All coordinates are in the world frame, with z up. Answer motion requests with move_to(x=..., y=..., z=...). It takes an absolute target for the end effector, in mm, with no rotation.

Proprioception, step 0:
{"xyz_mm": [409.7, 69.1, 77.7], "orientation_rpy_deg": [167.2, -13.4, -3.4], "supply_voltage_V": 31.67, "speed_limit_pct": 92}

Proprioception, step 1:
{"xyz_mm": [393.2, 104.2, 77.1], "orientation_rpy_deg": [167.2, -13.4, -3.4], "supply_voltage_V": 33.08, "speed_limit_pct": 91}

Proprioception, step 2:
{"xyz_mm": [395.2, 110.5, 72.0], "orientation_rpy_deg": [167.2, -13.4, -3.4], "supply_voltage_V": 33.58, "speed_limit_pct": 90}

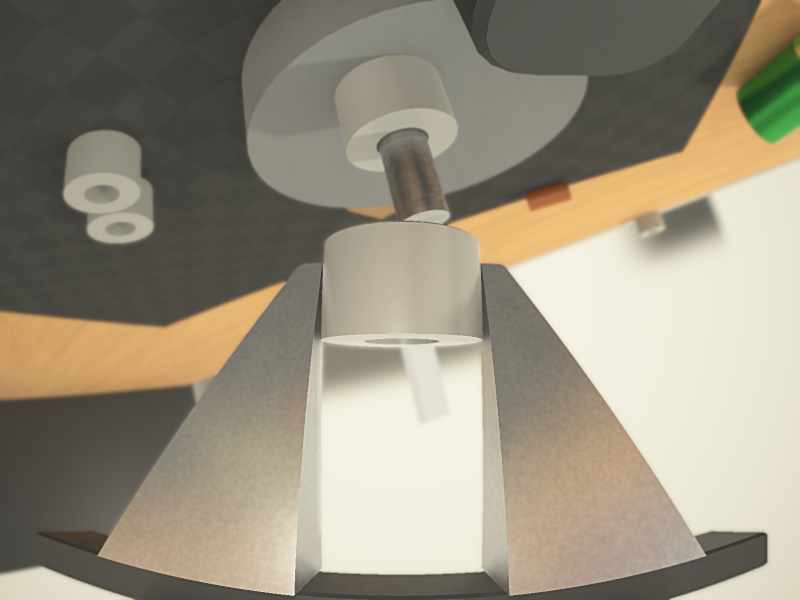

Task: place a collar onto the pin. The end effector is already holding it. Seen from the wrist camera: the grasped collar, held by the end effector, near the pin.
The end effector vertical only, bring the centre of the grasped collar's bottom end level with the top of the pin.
move_to(x=395.2, y=110.5, z=62.4)

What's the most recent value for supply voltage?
33.58 V
